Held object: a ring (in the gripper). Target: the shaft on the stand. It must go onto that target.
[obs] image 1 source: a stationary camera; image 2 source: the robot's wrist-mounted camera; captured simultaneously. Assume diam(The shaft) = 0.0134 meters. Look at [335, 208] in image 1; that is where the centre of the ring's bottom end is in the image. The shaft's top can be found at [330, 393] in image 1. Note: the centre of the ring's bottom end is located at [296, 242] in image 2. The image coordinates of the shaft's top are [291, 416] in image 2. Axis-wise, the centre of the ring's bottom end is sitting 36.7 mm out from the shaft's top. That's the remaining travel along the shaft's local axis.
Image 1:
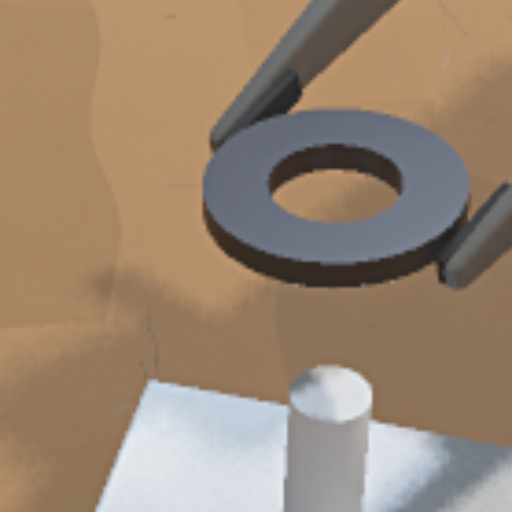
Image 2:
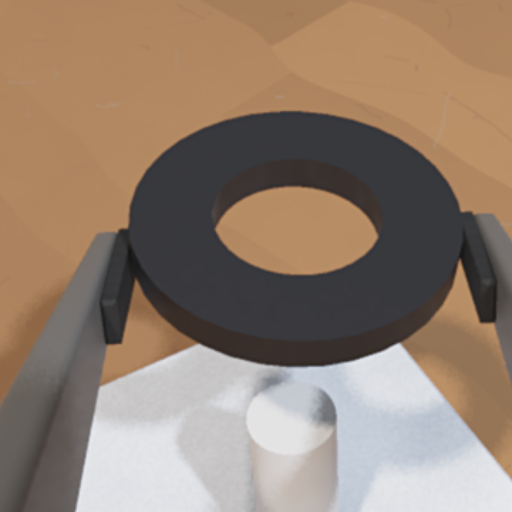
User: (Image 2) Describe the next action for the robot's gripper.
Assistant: Tilt the ring's top 4 degrees left, pivoting on its bottom. Then push it straight on.
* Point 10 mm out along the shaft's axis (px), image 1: [334, 347]
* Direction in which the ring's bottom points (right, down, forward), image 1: [-0.01, 0.79, 0.62]
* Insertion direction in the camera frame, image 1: [-0.07, 0.75, 0.65]
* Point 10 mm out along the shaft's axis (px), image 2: [289, 373]
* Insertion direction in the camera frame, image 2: [-0.01, 0.74, 0.68]
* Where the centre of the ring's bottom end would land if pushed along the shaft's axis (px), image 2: [305, 419]
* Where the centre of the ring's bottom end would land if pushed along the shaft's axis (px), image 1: [323, 386]
